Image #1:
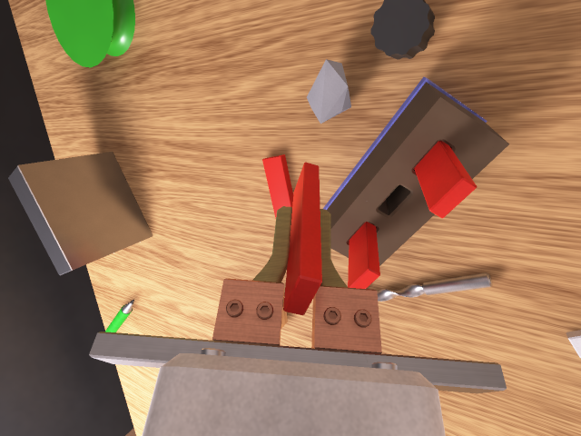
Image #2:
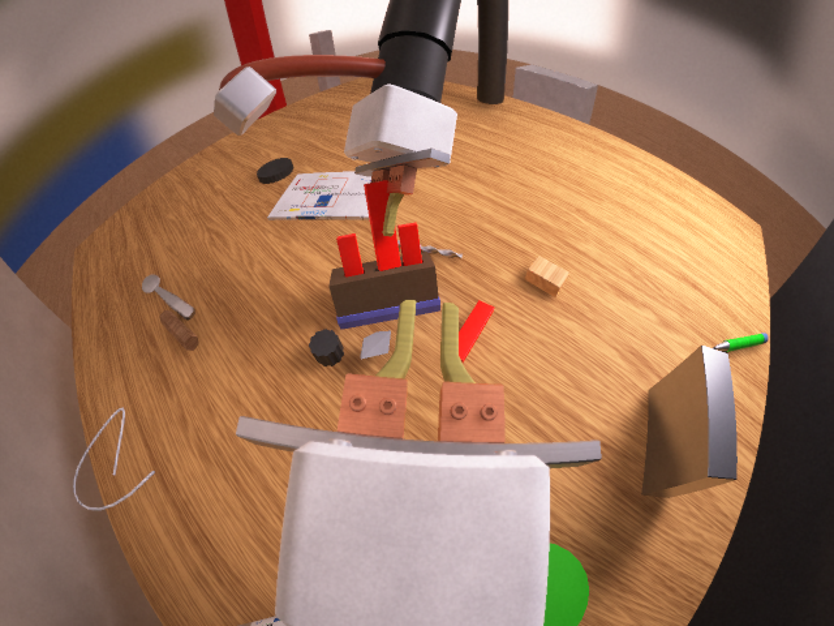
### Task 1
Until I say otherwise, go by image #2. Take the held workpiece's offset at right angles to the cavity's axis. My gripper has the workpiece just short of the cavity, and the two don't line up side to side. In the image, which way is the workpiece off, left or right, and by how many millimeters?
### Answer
Right, 4.6 mm
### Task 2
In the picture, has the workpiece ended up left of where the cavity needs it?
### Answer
No
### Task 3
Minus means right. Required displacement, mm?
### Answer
4.6 mm
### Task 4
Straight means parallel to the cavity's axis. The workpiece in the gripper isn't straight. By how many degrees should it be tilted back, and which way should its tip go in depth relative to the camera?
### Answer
8°, tip away from the camera
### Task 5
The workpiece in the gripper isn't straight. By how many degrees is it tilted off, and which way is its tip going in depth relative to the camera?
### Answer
8°, tip toward the camera
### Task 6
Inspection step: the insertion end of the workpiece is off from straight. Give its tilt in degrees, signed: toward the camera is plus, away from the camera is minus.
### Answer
8°
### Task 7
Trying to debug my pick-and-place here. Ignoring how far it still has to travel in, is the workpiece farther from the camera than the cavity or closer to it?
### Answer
Closer
